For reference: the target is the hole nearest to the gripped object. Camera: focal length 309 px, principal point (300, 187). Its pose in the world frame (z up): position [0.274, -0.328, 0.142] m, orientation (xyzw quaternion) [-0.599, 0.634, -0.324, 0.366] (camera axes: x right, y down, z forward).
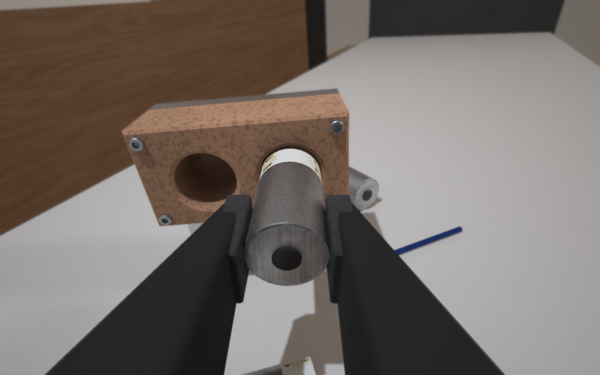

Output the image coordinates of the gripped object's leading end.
(290, 175)
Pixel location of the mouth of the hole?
(290, 176)
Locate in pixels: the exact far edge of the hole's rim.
(290, 201)
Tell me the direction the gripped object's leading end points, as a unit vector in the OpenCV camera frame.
[0.00, -0.52, 0.85]
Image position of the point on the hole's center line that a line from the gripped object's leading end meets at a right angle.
(290, 183)
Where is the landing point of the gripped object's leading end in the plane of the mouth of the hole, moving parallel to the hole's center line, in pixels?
(290, 168)
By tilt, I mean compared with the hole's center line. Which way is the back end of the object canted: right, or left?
It's canted left.
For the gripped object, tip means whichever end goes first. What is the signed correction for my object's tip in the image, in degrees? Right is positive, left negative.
-2°
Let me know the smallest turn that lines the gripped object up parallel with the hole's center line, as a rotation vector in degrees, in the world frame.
[0, 0, 2]
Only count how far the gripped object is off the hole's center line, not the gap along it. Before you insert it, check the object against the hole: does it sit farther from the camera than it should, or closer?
Closer
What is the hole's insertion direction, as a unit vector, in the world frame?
[1.00, 0.02, 0.00]
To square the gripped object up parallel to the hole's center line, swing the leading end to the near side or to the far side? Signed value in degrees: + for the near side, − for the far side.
0
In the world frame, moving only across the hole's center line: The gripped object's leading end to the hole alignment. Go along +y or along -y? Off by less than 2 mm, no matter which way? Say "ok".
ok
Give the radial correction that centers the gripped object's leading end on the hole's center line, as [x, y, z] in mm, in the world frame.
[0.0, 0.5, -4.2]
